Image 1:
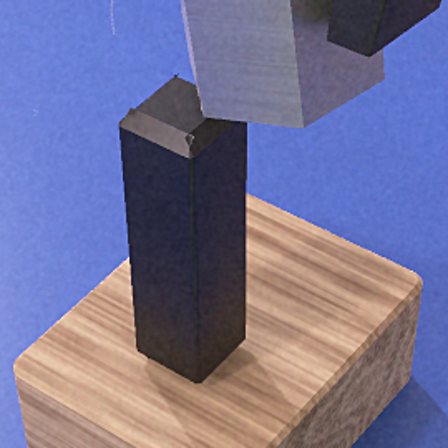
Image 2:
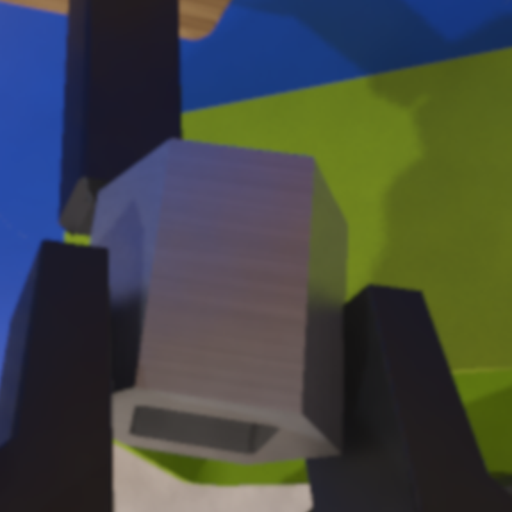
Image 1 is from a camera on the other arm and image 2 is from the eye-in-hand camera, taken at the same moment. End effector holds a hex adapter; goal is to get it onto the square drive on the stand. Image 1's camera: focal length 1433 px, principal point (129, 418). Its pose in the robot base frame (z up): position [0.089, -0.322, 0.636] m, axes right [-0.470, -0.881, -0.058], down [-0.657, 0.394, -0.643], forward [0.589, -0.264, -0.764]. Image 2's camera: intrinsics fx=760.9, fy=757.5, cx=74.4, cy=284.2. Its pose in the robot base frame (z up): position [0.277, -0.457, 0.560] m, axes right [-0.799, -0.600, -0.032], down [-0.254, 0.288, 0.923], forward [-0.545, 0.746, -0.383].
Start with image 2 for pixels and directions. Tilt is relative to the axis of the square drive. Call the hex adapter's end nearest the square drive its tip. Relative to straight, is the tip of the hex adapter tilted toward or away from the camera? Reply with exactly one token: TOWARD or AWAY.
AWAY
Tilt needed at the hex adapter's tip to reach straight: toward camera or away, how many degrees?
Toward, 1.5°
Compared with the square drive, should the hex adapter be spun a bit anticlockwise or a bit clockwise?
clockwise
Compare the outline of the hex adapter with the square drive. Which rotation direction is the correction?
Clockwise
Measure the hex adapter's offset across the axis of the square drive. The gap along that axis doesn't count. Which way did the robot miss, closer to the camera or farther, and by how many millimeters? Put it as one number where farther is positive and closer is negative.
-7.4 mm
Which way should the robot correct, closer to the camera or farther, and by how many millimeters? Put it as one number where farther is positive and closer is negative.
+7.4 mm
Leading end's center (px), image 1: (284, 71)
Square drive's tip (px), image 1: (182, 104)
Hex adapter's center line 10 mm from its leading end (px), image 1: (277, 4)
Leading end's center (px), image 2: (222, 206)
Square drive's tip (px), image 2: (118, 224)
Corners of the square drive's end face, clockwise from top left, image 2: (87, 197), (174, 210), (145, 247), (66, 236)
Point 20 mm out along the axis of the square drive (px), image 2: (116, 384)
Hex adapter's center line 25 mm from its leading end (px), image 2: (198, 429)
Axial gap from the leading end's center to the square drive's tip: 1.9 mm
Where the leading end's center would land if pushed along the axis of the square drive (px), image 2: (221, 190)
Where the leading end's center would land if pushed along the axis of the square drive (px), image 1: (284, 83)
